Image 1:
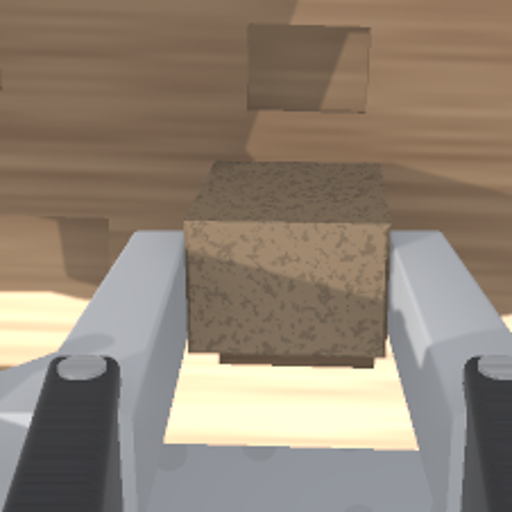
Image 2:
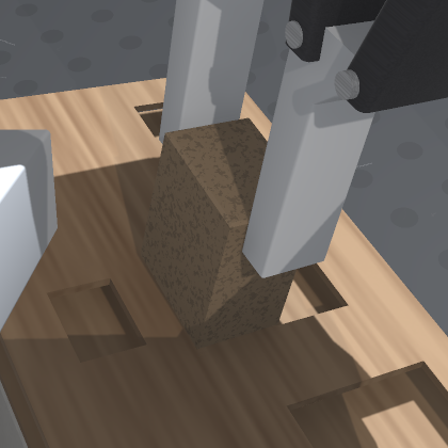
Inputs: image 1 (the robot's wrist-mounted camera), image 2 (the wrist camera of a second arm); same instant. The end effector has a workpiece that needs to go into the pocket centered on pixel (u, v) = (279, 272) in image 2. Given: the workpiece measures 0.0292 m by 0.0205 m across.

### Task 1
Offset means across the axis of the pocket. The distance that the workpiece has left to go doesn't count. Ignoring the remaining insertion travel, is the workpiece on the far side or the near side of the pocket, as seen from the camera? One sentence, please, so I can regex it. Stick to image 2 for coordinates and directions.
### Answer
It is on the near side.
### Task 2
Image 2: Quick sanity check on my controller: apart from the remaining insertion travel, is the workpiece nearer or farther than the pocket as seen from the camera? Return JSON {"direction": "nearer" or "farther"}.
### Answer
{"direction": "nearer"}
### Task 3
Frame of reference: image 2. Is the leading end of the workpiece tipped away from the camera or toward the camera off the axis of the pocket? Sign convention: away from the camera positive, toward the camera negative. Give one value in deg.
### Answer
2
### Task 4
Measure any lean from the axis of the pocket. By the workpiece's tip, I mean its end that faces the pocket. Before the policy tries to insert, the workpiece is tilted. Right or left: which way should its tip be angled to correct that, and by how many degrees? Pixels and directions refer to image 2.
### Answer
Right, 2 degrees
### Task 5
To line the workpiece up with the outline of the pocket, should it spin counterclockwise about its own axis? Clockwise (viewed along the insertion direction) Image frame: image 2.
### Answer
No
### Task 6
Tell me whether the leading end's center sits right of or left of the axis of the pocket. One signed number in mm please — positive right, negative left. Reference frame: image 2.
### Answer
-15.1
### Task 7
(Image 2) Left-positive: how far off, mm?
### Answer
15.1 mm
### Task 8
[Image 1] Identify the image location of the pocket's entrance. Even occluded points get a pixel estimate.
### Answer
(298, 315)
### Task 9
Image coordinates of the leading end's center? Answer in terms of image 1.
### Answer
(297, 216)
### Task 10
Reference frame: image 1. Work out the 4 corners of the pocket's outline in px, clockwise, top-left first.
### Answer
(219, 259), (381, 264), (374, 368), (218, 364)
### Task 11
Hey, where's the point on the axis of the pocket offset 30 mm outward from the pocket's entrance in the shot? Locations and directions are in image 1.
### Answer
(301, 388)
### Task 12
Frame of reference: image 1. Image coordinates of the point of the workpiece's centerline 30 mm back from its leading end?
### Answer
(289, 273)
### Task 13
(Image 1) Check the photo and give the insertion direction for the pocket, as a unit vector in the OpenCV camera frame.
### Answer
[0.00, -0.31, 0.95]
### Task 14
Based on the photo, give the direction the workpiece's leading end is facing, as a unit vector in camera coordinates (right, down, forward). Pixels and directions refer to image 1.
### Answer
[0.06, -0.32, 0.95]
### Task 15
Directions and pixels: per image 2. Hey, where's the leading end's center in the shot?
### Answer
(207, 290)
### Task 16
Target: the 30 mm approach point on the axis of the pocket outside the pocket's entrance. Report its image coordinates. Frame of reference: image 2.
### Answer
(304, 174)
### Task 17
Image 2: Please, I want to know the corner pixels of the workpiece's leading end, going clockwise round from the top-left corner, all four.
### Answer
(143, 257), (216, 239), (273, 324), (197, 348)
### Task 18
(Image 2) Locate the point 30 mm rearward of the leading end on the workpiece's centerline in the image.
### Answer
(233, 194)
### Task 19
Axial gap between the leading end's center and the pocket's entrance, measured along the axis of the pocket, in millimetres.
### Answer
1.0 mm
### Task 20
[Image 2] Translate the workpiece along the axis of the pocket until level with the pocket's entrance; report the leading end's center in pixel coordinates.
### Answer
(206, 293)
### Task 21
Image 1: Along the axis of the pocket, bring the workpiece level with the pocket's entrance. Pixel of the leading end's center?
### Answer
(297, 214)
